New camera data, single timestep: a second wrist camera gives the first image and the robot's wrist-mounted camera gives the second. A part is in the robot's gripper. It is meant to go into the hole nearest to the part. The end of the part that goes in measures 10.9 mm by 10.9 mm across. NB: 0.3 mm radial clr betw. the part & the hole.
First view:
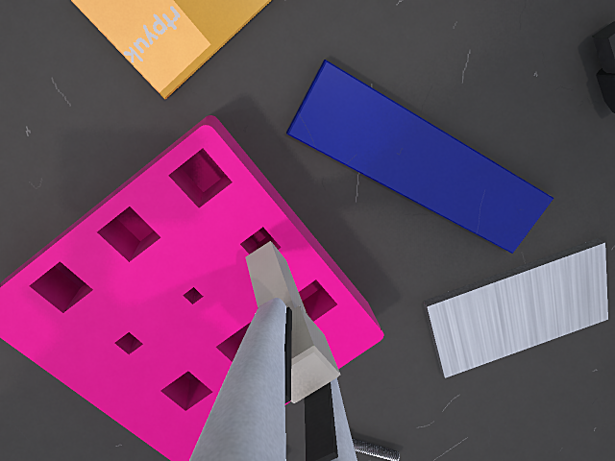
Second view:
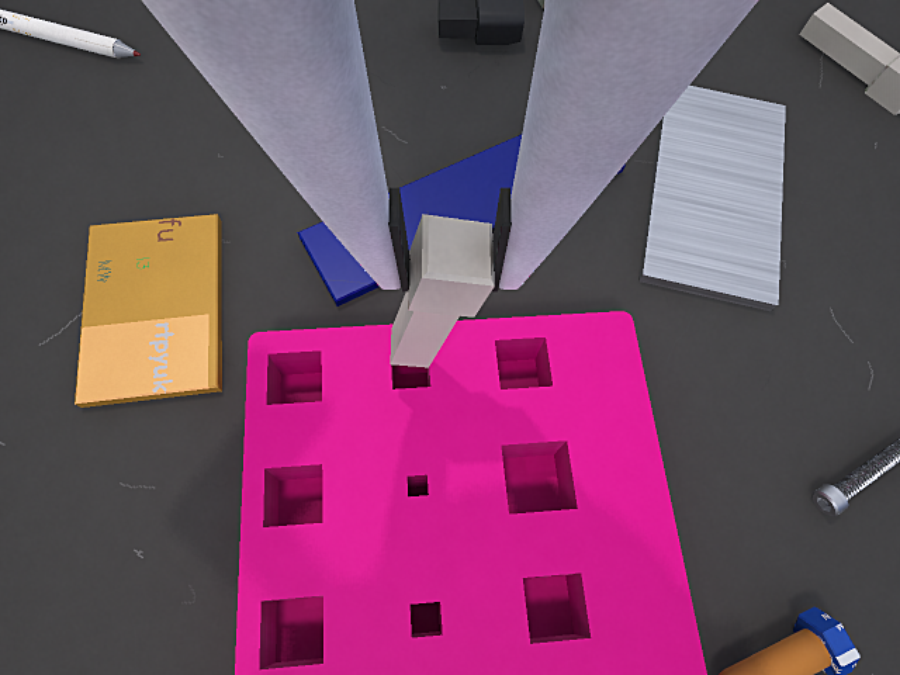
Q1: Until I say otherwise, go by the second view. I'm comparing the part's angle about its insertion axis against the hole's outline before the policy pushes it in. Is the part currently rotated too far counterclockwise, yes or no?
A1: No.
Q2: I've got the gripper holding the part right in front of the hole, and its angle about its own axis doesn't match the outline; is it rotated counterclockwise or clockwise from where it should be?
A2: It's rotated 5° clockwise from where it should be.
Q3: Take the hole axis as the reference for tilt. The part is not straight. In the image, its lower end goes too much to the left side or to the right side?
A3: left
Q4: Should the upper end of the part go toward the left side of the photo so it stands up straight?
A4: Yes
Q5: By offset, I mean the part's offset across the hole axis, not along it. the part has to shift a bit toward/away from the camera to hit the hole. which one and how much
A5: toward, 2 mm
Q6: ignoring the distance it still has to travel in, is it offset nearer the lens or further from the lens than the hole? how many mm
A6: further from the lens, 2 mm
